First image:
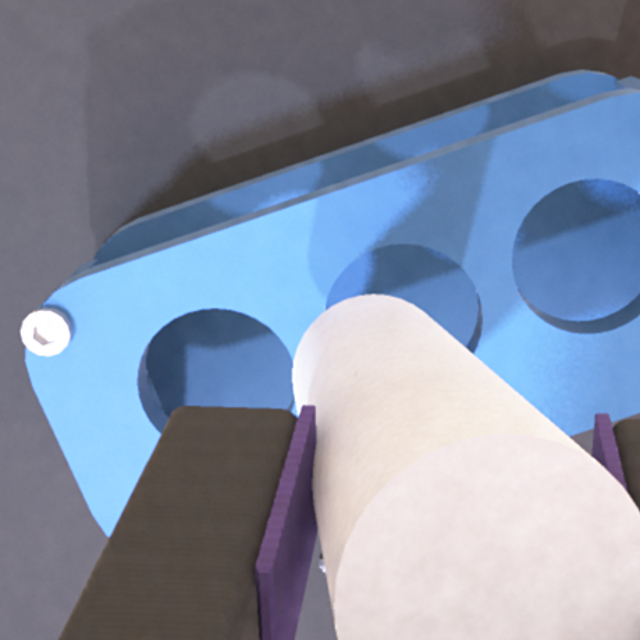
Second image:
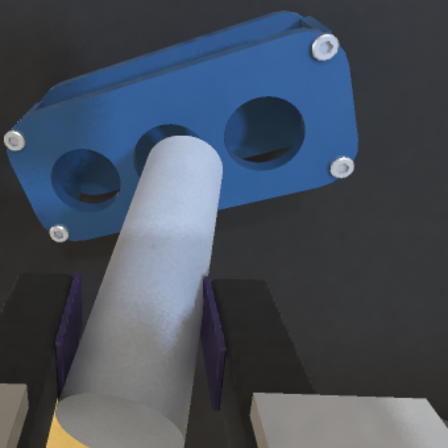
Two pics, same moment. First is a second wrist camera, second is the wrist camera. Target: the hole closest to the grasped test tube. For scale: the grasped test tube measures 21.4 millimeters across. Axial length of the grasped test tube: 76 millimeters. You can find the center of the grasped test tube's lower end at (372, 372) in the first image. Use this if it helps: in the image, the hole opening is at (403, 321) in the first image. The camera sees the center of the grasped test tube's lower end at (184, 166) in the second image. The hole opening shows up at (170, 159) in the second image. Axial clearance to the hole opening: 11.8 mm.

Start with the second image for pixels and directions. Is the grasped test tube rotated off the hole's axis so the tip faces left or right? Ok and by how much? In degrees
right, 5.7 degrees
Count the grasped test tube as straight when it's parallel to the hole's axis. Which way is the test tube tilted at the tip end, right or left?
Right
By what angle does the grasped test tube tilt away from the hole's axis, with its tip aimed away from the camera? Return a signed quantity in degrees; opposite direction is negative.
-9.7
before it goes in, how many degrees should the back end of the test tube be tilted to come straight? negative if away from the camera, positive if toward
+9.7°
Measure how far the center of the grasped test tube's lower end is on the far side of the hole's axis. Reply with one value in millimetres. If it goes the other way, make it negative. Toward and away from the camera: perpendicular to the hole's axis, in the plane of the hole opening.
-4
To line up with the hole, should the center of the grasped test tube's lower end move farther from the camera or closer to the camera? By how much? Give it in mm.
farther, 4 mm
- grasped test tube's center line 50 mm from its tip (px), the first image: (432, 479)
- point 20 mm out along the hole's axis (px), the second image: (166, 189)
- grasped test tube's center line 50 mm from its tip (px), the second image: (150, 303)
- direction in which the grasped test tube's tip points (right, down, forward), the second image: [0.22, -0.63, 0.75]
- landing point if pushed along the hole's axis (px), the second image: (185, 150)
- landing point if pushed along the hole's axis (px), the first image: (371, 343)
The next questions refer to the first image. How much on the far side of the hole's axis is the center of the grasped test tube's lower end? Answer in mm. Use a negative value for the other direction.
3
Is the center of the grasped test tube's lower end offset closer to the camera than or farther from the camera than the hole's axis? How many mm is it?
farther, 3 mm
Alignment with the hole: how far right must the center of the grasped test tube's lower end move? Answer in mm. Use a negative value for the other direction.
5
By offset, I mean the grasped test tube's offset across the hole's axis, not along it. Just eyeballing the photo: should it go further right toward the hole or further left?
It should go further right.
